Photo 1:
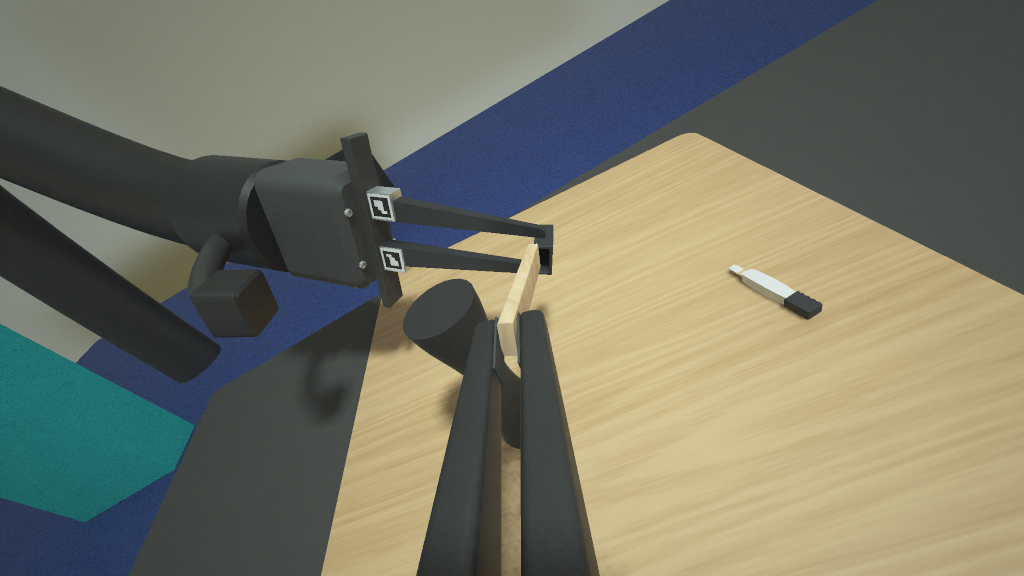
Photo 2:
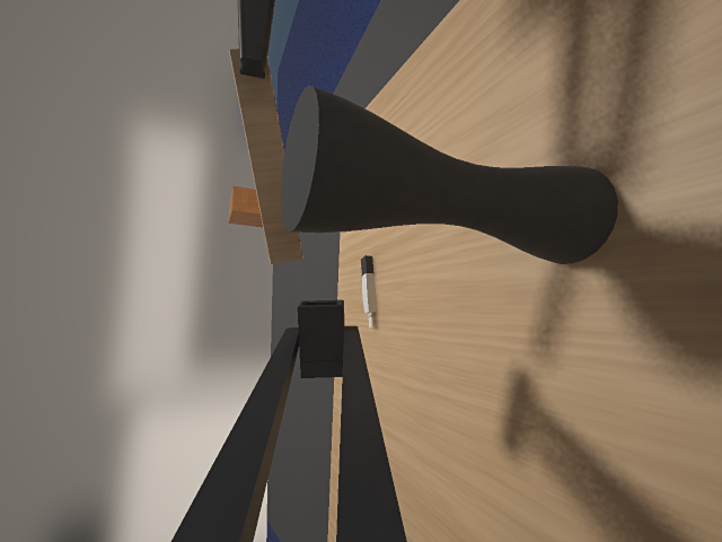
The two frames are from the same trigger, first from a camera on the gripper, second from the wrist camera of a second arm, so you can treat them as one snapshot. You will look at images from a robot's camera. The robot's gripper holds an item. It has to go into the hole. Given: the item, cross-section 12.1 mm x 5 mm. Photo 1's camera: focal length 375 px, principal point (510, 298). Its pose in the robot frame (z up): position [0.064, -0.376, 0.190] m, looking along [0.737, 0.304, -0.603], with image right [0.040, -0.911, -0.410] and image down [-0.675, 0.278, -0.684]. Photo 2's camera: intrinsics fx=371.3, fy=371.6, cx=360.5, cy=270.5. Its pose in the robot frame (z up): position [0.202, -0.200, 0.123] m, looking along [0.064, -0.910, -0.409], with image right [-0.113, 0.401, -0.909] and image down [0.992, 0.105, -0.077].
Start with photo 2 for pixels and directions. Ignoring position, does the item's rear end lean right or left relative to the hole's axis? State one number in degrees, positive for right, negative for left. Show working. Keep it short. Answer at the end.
Tip at (286, 260)
50 mm back along its center line: (261, 120)
If it were straight, that would be at (279, 121)
The difference has a component of 18.1 px left
At about 2.91 px/mm, that's 18.1 / 2.91 = 6.2 mm
Its rear end leans asin(6.2 / 50) = 7° that way, so its tip points right
Answer: -7
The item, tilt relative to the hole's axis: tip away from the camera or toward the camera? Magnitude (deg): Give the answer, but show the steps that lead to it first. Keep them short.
Tip at (286, 260)
50 mm back along its center line: (261, 120)
If it were straight, that would be at (279, 121)
The difference has a component of 2.0 px toward the camera
At about 0.82 px/mm, that's 2.0 / 0.82 = 2.4 mm
Its rear end leans asin(2.4 / 50) = 3° that way, so its tip points away from the camera
Answer: away, 3°
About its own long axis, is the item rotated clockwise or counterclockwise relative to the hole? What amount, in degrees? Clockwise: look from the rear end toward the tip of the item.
counterclockwise, 8°
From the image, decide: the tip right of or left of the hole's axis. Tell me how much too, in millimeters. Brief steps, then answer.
Tip at (286, 260), hole at (321, 302)
Gap along the axis ≈ 17.2 mm
Pushed straight in, it lands at (289, 306)
Its miss has a component of 32.2 px left
Scale that way ≈ 2.63 px/mm
Offset = 32.2 / 2.63 = 12.2 mm
Answer: left, 12.2 mm
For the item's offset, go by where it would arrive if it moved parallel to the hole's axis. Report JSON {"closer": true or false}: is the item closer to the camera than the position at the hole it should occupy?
{"closer": true}
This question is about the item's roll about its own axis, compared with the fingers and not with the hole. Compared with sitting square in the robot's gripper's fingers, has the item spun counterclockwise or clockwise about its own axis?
clockwise
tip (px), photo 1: (534, 256)
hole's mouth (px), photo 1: (542, 260)
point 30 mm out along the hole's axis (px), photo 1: (540, 291)
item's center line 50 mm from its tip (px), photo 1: (518, 305)
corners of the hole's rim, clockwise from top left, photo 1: (536, 249), (549, 249), (548, 272), (536, 271)
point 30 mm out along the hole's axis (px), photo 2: (318, 225)
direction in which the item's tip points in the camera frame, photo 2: [0.14, 0.97, 0.19]
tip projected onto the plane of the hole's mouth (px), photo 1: (535, 240)
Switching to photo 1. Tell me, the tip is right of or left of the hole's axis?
left
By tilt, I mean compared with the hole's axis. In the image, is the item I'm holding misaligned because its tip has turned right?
Yes
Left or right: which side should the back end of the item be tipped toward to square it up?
Right
